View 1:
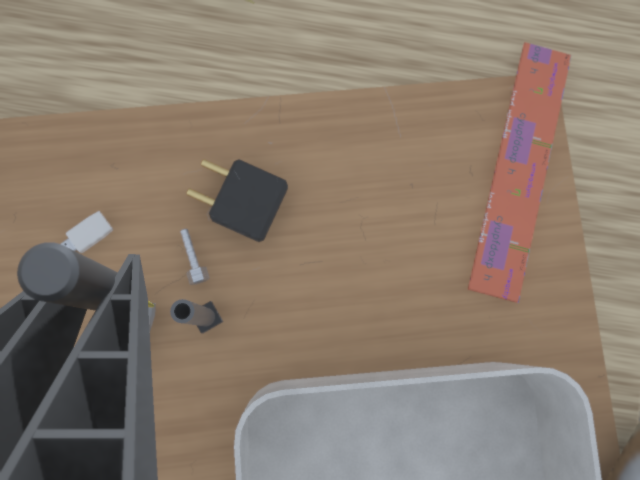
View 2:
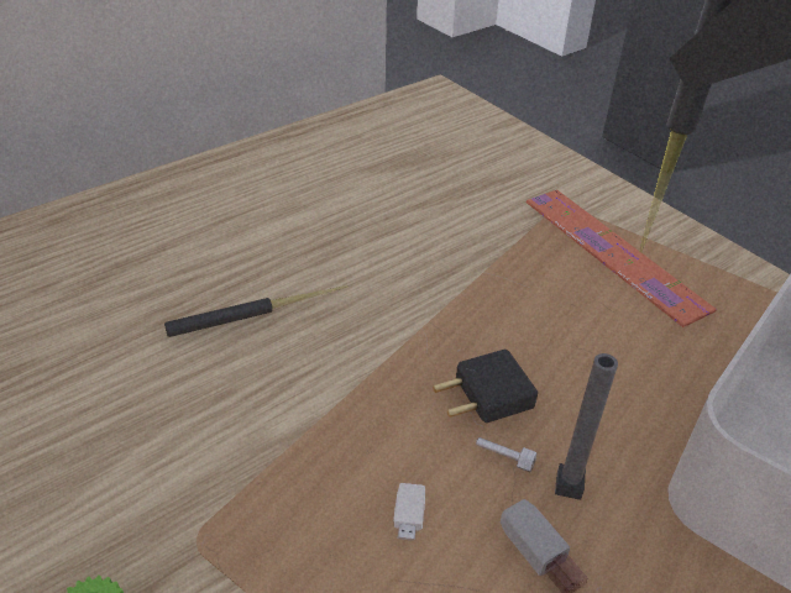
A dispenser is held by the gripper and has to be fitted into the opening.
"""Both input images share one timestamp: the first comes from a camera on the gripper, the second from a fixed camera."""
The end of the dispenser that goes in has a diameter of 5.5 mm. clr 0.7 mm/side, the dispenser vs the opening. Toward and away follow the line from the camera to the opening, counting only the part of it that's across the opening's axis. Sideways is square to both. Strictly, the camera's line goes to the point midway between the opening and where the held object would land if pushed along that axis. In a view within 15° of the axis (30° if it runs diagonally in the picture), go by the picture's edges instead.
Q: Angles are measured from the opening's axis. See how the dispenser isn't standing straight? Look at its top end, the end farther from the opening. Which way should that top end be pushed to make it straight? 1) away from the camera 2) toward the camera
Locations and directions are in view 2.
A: 2
